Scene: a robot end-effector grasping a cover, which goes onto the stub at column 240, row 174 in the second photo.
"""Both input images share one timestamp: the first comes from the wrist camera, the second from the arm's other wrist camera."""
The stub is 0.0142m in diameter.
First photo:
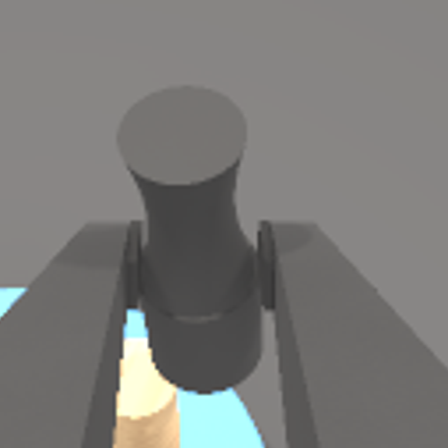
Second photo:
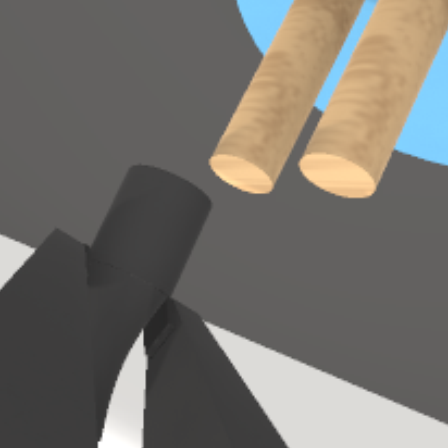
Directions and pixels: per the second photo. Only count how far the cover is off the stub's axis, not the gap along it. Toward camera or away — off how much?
3 mm toward the camera.
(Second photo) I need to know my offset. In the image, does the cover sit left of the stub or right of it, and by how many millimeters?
Left of it, 12 mm
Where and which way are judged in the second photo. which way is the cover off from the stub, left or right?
left
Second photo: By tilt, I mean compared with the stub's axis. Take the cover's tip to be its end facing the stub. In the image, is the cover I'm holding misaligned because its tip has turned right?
No
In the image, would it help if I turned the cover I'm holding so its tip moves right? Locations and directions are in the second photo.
Yes
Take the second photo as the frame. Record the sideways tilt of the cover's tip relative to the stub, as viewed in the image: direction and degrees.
Left, 3°
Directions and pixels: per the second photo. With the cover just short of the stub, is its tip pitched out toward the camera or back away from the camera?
Out toward the camera
